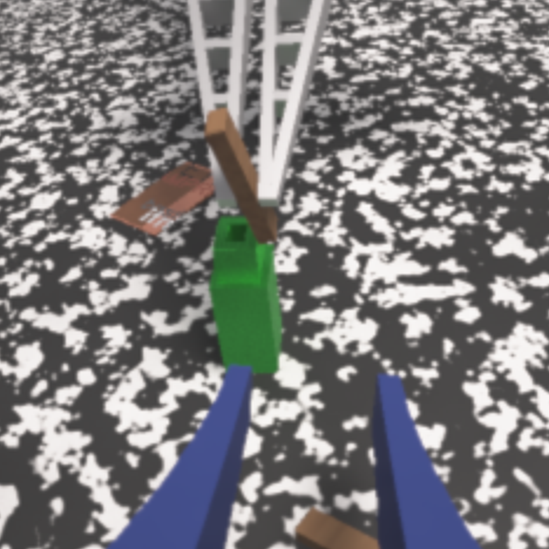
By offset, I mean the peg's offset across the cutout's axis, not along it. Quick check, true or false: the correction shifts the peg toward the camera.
False

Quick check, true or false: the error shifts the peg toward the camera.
True

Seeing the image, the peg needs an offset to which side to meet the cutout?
The left

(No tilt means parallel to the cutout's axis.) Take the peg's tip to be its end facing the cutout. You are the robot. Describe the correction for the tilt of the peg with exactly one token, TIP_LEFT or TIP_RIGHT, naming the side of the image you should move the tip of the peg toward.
TIP_LEFT

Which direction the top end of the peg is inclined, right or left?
It is inclined to the left.

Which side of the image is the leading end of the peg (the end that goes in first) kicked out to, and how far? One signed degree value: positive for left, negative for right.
-13.3°

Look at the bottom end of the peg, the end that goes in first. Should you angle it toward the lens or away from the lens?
toward
